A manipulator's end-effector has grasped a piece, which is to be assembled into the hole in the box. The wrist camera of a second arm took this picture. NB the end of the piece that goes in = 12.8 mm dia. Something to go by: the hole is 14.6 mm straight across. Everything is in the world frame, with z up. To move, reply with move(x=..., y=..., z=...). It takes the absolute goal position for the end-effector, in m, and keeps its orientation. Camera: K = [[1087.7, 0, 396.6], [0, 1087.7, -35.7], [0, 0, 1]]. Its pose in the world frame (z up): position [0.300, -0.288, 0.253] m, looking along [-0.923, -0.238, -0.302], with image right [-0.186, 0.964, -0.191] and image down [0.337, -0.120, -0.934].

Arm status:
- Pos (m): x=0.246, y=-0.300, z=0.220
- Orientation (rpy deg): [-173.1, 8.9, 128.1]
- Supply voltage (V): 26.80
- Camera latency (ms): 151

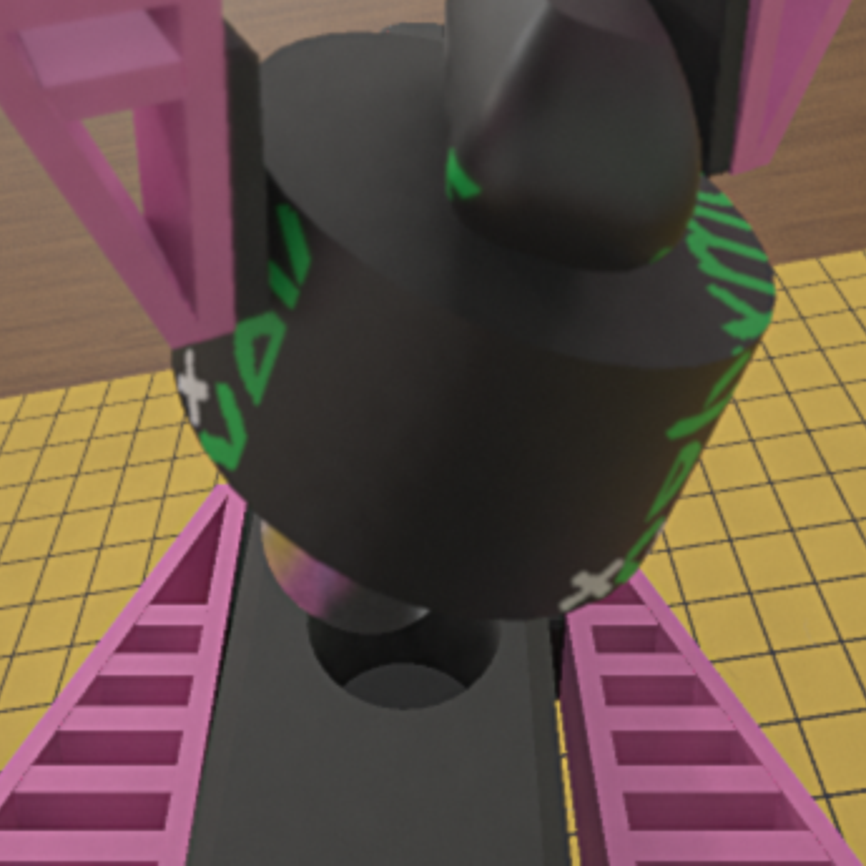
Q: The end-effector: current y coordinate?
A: -0.300
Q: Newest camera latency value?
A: 151 ms
